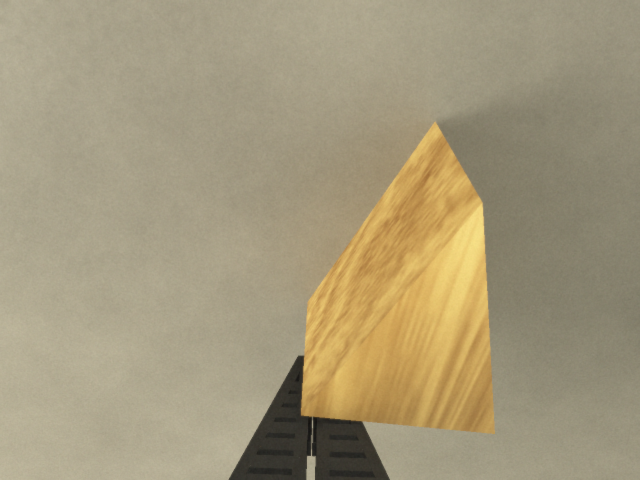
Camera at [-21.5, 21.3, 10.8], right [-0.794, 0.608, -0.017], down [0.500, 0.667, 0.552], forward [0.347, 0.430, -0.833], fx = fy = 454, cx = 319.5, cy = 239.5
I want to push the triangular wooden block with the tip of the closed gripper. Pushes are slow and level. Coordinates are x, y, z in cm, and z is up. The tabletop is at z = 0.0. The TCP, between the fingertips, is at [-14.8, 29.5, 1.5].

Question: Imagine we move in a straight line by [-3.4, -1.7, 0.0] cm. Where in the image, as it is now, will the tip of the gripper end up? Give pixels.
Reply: [377, 272]

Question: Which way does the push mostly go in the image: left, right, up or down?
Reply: up

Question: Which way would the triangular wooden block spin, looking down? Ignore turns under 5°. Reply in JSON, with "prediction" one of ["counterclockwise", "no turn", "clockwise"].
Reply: {"prediction": "clockwise"}
